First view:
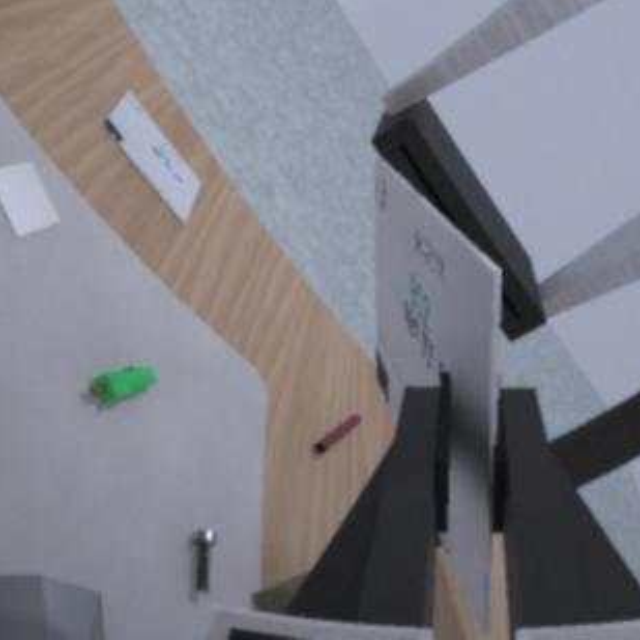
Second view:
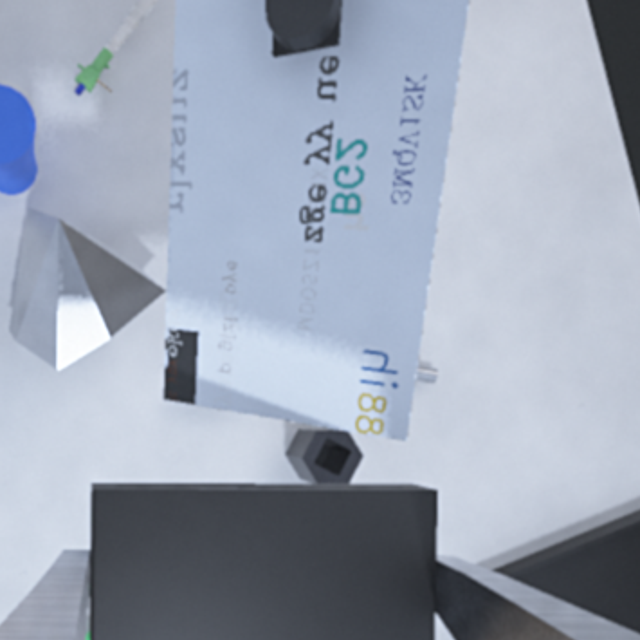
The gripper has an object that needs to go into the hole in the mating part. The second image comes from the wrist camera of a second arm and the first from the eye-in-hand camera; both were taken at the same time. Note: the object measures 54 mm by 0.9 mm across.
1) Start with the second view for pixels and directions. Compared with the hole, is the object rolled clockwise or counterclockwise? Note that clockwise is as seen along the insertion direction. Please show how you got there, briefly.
Across its leading end, its midline runs from [169, 400] to [399, 439]
Matched to the hole, that would run from [156, 419] to [391, 418]
So it's rolled about 34° clockwise
So: Clockwise
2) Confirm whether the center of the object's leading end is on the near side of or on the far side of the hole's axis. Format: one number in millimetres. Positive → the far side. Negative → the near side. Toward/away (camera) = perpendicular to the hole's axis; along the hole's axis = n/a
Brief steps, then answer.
The second view: leading end at [275, 418], hole at [261, 486]
The first view: leading end at [376, 271], hole at [462, 237]
Let g be the gap along the axis, d the offset away from the second view's camera, and s the offset to the right in the second view
s ≈ 2.6 mm
In the second view it looks 14.5 mm out along the axis: 0.99 g + 0.11 d = 14.5
In the first view it looks -19.6 mm across the axis (right is positive): -0.97 d - 0.26 s = -19.6
Solving: g = 12.5 mm, d = 19.5 mm
So: 19.5
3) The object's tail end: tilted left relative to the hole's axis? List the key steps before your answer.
Leading end at [275, 418]
50 mm back along its center line: [295, 171]
If it were straight, that would be at [279, 183]
The difference has a component of 15.0 px right
At about 5.03 px/mm, that's 15.0 / 5.03 = 3.0 mm
Its tail end leans asin(3.0 / 50) = 3° that way, so its leading end points left
So: No
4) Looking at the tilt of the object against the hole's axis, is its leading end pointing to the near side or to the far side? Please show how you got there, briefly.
If it were straight, the object would be seen about 89° from end-on
It's seen about 73° from end-on
Its tail end leans 89 - 73 = 16° to the near side, so its leading end points to the far side
So: Far side
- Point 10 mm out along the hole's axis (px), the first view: [463, 255]
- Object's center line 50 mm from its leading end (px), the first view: [423, 362]
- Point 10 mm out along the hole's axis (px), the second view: [262, 433]
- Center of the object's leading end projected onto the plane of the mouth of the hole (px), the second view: [274, 477]
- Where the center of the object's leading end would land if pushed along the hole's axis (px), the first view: [381, 249]
